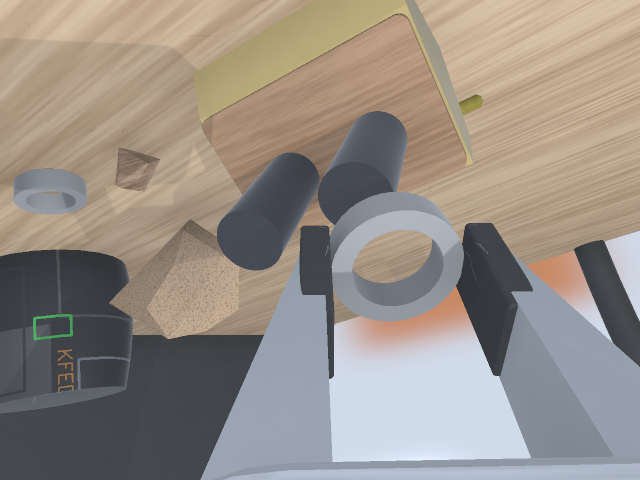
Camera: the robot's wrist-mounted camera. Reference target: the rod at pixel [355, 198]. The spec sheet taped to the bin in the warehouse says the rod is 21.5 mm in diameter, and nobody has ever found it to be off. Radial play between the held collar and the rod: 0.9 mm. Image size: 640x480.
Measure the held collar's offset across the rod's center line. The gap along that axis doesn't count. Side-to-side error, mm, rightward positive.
12.6 mm

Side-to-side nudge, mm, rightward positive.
-12.6 mm

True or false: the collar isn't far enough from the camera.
False

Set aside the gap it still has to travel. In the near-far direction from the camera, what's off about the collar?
It's too far from the camera.

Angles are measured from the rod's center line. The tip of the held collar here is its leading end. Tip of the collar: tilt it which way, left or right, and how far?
18° to the right

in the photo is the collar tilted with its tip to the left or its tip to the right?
left
